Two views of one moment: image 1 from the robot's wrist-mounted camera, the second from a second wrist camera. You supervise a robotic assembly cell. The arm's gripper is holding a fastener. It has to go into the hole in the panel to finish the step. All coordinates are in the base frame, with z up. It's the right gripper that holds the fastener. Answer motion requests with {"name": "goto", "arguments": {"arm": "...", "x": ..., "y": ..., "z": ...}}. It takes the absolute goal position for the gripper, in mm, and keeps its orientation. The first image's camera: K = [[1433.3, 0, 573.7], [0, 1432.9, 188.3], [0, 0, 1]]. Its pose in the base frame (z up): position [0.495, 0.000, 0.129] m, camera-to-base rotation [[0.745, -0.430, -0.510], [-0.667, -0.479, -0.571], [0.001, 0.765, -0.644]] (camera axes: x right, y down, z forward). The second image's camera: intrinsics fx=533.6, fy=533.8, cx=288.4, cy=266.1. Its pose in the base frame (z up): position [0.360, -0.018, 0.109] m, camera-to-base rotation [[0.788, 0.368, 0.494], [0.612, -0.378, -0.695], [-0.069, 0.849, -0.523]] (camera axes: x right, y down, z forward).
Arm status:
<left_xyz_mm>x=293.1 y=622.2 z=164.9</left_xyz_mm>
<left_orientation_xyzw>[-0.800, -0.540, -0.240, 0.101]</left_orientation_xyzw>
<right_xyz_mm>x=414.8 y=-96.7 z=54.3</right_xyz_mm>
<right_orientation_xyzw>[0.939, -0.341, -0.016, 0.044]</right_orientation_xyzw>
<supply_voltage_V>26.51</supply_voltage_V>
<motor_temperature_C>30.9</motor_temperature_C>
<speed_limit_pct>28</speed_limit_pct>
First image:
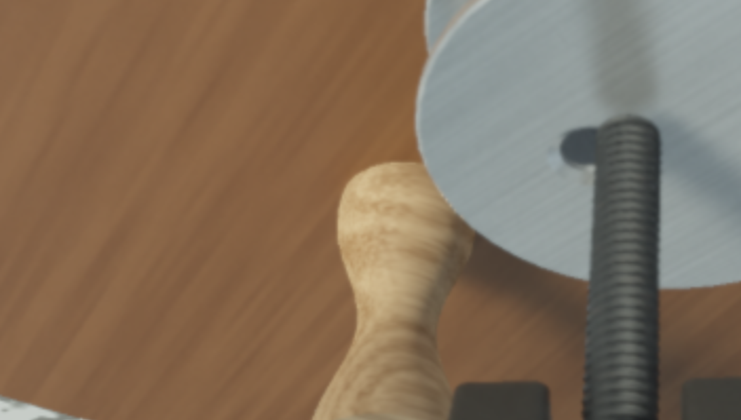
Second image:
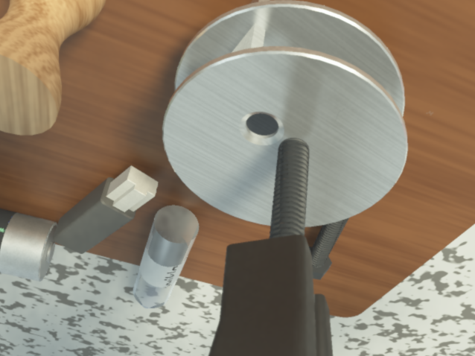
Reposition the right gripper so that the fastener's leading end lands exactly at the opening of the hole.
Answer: {"name": "goto", "arguments": {"arm": "right", "x": 406.5, "y": -99.6, "z": 50.9}}
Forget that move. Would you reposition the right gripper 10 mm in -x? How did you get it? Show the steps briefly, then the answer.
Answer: Now at x=414.8 y=-96.7 z=54.3
Move by x=-10.0 y=0.0 z=0.0
x: 414.8 - 10.0 = 404.8
y: -96.7 + 0.0 = -96.7
z: 54.3 + 0.0 = 54.3
So: {"name": "goto", "arguments": {"arm": "right", "x": 404.8, "y": -96.7, "z": 54.3}}
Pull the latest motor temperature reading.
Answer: 30.9 C
